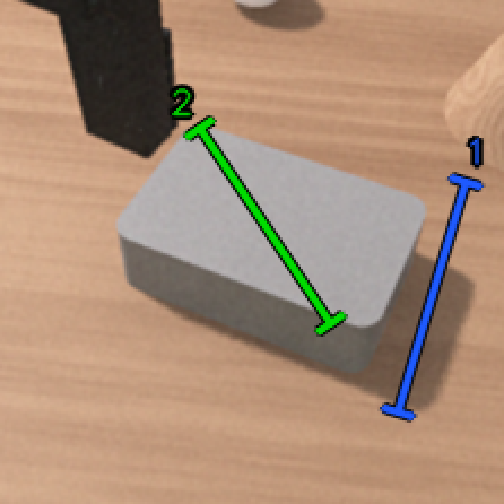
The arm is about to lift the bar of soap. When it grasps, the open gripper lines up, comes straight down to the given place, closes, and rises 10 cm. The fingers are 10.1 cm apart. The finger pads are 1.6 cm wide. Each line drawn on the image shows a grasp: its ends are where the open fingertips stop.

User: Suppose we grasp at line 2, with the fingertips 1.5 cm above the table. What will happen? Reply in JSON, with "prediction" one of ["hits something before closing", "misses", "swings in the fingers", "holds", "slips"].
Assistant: {"prediction": "hits something before closing"}
